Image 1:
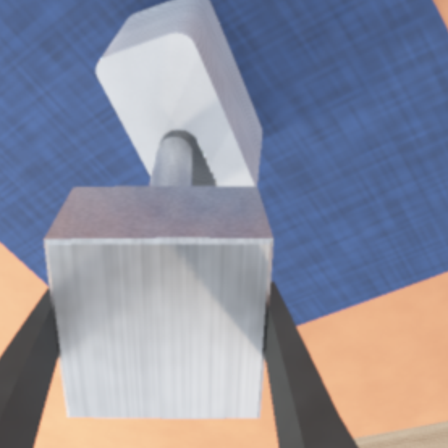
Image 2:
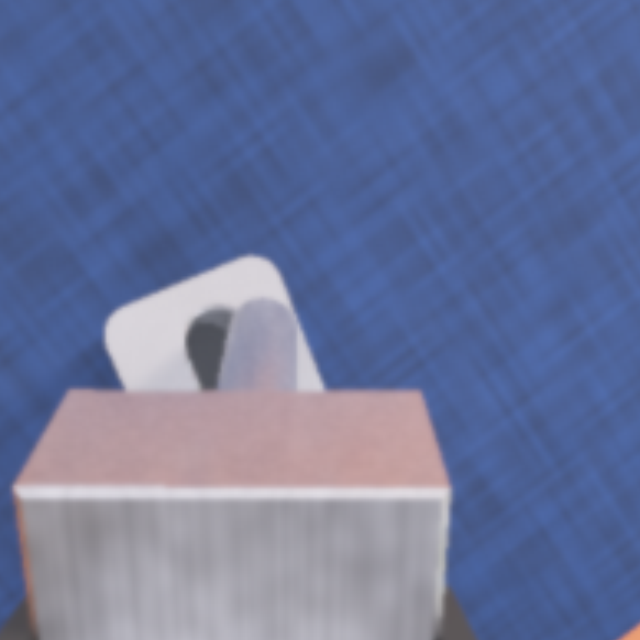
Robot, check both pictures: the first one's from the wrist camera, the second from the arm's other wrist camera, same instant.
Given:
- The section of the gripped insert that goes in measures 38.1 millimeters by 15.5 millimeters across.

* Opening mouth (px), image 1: [189, 166]
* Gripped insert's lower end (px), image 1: [174, 177]
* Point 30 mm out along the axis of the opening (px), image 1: [179, 205]
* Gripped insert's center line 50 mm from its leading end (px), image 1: [170, 217]
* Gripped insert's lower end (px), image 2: [264, 380]
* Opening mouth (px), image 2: [237, 388]
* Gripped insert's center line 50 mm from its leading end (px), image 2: [257, 454]
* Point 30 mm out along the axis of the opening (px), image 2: [249, 386]
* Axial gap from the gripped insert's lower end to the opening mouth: 7.5 mm
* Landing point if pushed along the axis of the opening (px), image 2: [260, 380]
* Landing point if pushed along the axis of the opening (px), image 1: [177, 168]
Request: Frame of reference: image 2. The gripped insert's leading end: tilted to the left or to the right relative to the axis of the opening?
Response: Right
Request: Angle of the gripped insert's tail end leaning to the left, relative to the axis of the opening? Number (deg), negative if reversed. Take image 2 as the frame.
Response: 8
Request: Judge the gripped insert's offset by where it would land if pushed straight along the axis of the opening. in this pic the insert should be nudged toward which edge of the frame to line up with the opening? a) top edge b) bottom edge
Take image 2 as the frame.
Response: b
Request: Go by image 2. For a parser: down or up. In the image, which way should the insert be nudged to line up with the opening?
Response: down
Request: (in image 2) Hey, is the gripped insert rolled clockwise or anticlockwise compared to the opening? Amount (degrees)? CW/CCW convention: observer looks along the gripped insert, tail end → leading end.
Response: Clockwise, 21 degrees
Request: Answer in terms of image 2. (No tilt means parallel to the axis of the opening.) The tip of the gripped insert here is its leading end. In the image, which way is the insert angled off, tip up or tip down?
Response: Tip up
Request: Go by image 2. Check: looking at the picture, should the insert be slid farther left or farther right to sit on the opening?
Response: Farther left
